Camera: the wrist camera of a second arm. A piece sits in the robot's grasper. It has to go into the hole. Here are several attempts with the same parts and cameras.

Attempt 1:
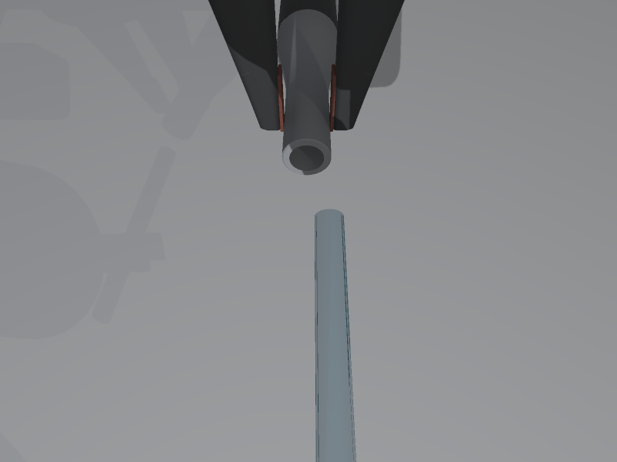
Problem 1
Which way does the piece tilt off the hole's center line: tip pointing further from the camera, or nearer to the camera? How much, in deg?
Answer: 6 degrees nearer
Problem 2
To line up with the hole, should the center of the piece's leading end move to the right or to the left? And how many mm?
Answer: 6.0 mm left
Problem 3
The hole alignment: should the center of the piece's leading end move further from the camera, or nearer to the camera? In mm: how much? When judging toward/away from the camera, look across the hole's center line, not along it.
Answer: 3.4 mm further
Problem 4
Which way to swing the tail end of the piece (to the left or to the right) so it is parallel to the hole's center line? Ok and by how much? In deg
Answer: 0 degrees
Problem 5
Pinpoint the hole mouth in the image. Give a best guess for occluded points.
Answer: [306, 158]
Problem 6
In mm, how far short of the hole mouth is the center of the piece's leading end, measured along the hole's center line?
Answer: 25.1 mm

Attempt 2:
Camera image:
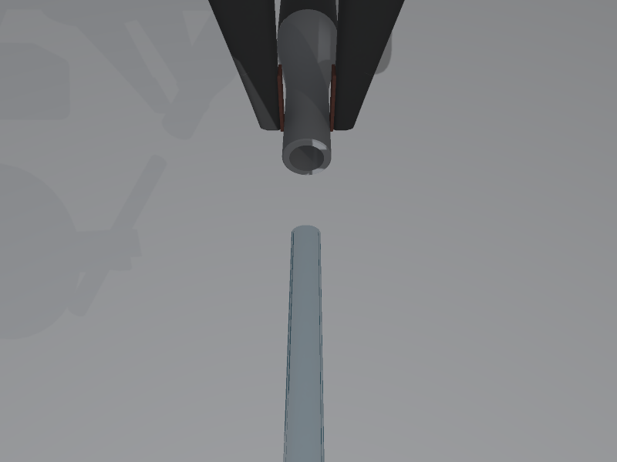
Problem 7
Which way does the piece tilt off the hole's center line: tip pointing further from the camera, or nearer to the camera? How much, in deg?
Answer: 0 degrees
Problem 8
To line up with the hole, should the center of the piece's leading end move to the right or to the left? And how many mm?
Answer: 0.0 mm
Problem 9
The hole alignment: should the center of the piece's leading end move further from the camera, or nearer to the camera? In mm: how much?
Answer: 0.0 mm
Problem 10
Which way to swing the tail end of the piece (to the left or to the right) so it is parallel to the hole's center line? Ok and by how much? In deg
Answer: 0 degrees
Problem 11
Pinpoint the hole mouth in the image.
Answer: [306, 158]
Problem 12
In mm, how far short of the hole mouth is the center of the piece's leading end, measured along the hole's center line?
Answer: 27.9 mm

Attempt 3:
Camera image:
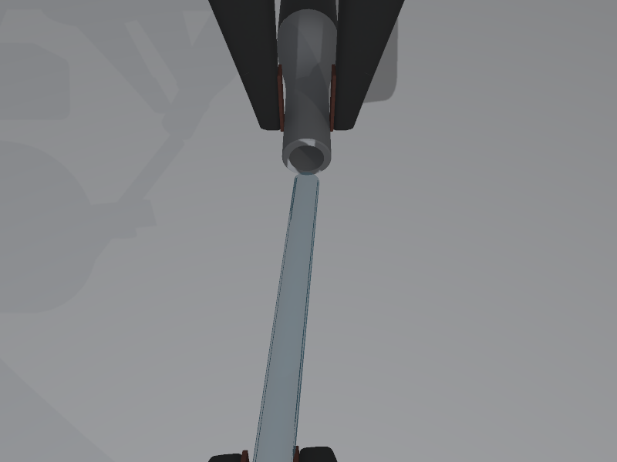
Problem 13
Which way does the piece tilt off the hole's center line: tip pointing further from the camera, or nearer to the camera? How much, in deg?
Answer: 3 degrees further
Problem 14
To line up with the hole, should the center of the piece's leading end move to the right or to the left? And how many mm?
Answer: 0.1 mm left
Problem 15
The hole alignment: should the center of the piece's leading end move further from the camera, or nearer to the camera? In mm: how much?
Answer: 3.4 mm nearer
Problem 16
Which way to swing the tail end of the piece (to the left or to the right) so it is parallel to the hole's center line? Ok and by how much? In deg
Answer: 4 degrees right
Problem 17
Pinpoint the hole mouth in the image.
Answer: [306, 158]
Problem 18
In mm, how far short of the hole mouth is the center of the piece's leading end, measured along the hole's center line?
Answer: 6.1 mm

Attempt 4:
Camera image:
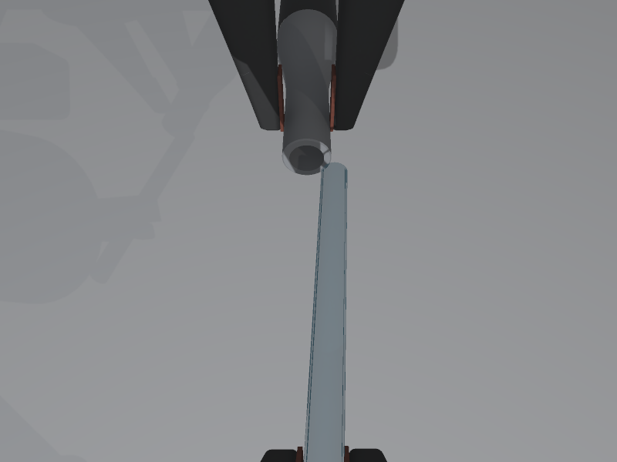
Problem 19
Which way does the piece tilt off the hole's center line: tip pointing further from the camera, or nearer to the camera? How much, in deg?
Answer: 0 degrees
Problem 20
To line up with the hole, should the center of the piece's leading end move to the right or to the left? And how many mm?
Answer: 8.1 mm left
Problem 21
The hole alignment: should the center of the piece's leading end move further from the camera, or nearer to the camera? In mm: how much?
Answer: 0.2 mm further
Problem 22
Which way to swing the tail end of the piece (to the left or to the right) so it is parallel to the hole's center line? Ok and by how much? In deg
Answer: 3 degrees right
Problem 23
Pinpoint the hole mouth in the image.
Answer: [306, 158]
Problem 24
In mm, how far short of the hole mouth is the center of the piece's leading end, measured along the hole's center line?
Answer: 5.9 mm

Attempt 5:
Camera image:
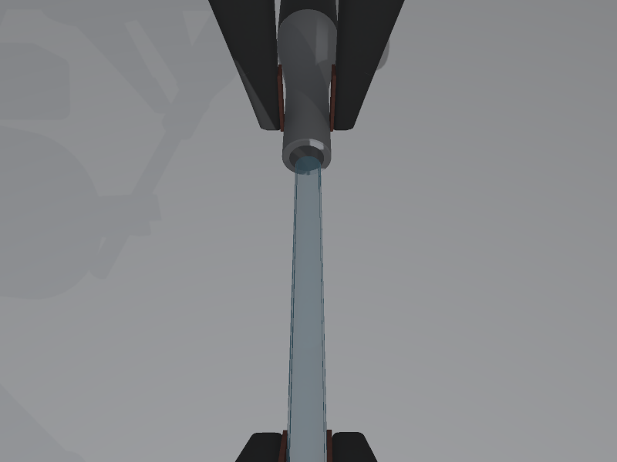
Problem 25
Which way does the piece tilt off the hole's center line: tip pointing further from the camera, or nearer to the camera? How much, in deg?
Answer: 0 degrees
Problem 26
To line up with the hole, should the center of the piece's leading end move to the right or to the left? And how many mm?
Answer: 0.4 mm left
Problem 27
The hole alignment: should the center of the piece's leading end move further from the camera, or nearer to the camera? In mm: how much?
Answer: 0.0 mm
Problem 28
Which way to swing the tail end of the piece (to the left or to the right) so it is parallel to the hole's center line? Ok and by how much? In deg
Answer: 0 degrees
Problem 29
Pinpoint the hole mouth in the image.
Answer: [306, 158]
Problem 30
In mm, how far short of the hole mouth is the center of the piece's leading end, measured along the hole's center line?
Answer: 3.0 mm

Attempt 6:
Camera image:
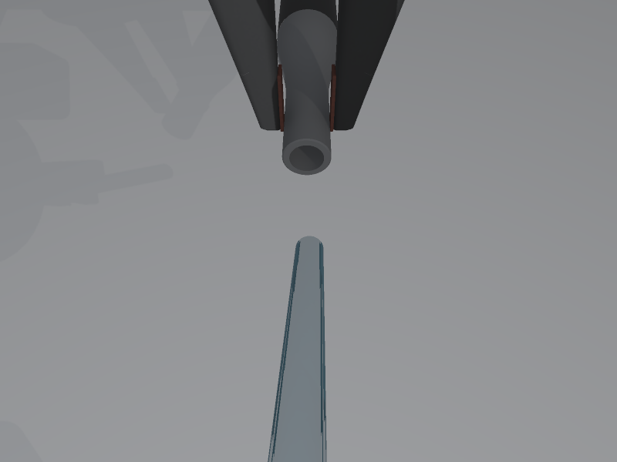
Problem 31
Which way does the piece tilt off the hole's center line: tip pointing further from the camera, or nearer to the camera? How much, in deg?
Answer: 30 degrees further
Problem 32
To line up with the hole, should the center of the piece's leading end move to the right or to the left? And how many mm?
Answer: 1.0 mm left
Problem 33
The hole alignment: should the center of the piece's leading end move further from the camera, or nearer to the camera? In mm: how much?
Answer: 5.7 mm nearer
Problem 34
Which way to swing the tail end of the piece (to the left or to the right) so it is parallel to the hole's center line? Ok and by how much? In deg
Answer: 2 degrees right
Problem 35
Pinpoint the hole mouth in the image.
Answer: [306, 158]
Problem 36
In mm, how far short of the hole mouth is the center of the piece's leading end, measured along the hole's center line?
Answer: 28.7 mm
